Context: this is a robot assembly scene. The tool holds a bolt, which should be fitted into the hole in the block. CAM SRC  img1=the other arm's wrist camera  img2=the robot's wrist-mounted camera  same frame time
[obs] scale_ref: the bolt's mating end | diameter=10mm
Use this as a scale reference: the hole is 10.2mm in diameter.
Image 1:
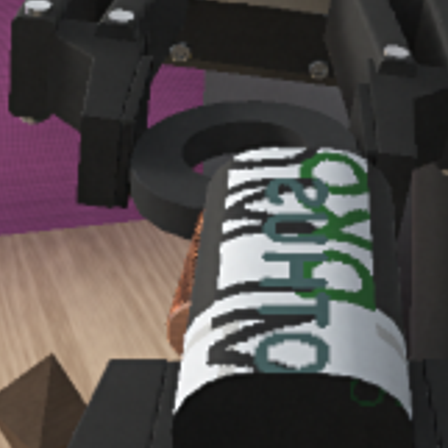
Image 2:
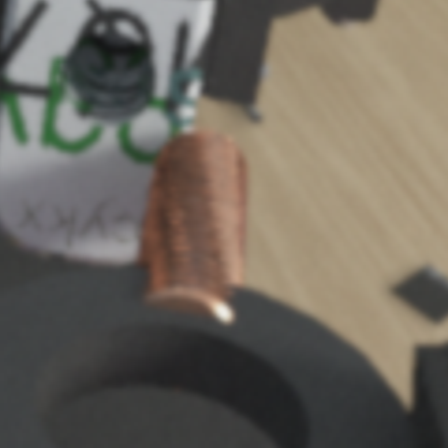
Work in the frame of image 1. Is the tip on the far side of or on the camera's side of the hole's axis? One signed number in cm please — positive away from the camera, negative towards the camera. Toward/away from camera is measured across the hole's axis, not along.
0.88

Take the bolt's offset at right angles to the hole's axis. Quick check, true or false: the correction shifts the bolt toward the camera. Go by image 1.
True

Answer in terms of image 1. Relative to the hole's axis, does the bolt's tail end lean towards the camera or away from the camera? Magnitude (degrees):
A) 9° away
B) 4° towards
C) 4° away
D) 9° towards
A

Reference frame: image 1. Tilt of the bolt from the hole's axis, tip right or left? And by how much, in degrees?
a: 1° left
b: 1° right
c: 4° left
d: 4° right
c

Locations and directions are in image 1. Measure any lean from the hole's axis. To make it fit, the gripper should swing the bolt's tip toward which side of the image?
Right
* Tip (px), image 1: (204, 335)
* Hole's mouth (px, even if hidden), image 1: (291, 294)
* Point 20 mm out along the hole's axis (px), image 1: (295, 187)
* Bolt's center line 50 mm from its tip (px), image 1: (250, 144)
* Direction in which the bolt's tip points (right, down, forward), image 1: [-0.08, 0.37, -0.92]
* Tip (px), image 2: (201, 169)
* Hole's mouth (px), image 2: (108, 78)
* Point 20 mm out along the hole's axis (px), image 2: (97, 139)
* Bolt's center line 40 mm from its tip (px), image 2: (170, 418)
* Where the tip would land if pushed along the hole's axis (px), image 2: (201, 166)
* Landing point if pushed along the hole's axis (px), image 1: (203, 340)

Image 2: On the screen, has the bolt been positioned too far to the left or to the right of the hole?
It has been positioned too far to the right.

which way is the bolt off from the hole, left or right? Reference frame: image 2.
right
